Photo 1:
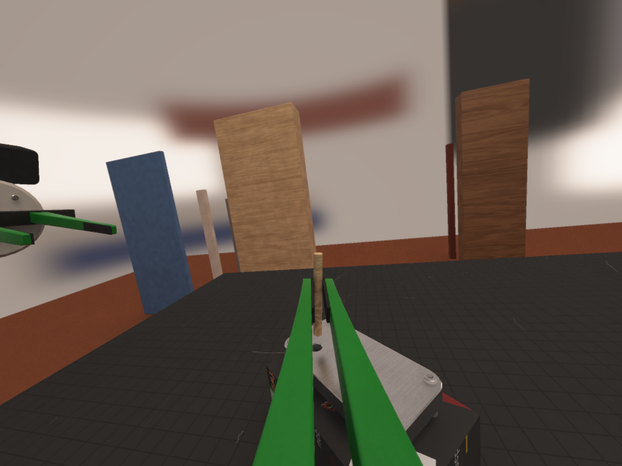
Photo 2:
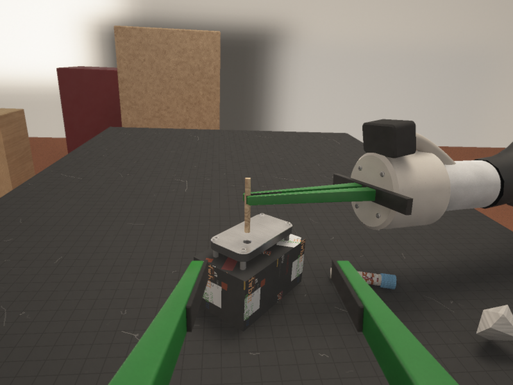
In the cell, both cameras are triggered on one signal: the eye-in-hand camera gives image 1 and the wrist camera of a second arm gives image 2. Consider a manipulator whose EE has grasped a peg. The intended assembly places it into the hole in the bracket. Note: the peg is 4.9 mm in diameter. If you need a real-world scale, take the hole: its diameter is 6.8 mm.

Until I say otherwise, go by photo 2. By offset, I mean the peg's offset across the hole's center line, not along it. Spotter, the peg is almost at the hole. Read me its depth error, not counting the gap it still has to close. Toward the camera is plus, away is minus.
-1.8 mm

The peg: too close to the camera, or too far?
Too far

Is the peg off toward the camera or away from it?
away

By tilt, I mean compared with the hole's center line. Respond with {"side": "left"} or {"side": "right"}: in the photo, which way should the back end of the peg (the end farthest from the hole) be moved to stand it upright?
{"side": "right"}

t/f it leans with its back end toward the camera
false

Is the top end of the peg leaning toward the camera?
No
